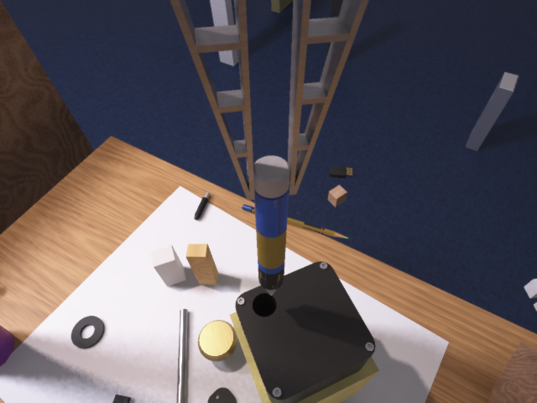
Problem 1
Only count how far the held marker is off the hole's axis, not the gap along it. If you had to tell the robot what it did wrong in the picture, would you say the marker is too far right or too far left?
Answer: I'd say it's too far right.
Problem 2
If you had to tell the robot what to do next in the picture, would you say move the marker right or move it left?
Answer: I'd say move it left.
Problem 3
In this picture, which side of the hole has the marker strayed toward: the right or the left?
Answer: It has strayed toward the right.
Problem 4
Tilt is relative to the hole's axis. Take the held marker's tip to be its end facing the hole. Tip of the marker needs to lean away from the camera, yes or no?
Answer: Yes
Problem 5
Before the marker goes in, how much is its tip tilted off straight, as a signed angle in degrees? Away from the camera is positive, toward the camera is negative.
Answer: -5°
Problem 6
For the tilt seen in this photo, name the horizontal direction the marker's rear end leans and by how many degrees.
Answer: Right, 3°
